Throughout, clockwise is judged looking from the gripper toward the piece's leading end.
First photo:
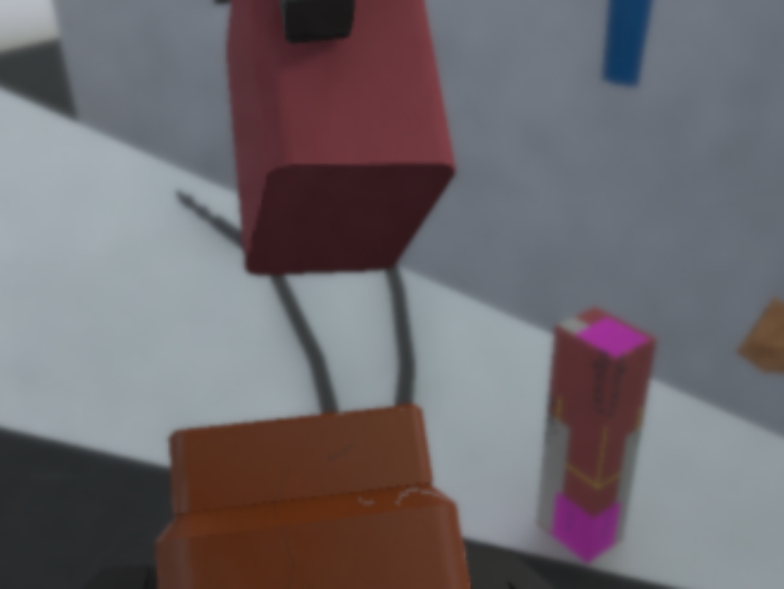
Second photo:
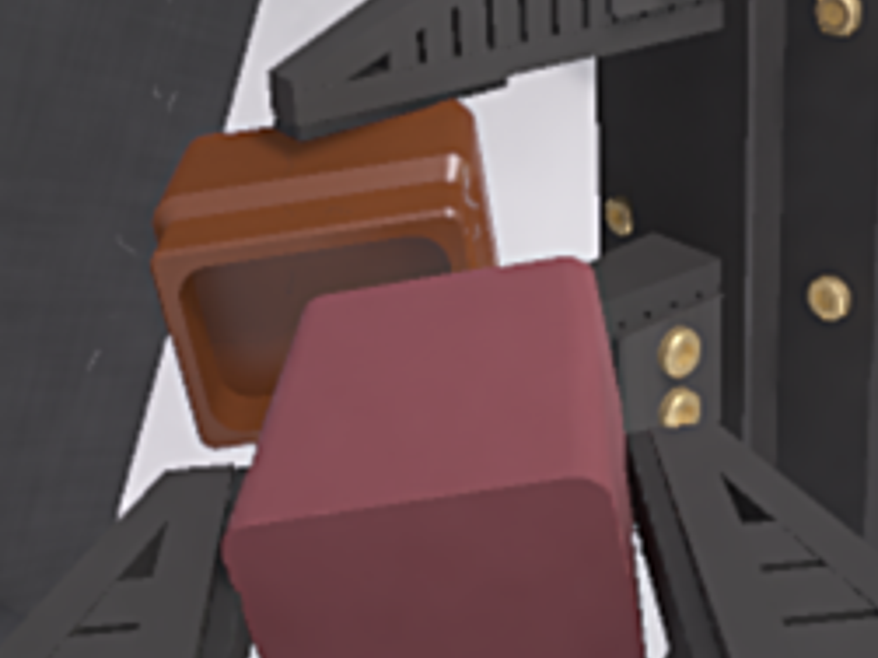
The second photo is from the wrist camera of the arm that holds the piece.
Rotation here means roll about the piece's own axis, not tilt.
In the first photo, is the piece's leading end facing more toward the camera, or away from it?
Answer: toward
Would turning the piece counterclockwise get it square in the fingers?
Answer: no
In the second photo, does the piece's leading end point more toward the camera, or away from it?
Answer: away
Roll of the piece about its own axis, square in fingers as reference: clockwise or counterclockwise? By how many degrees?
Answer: 9° counterclockwise
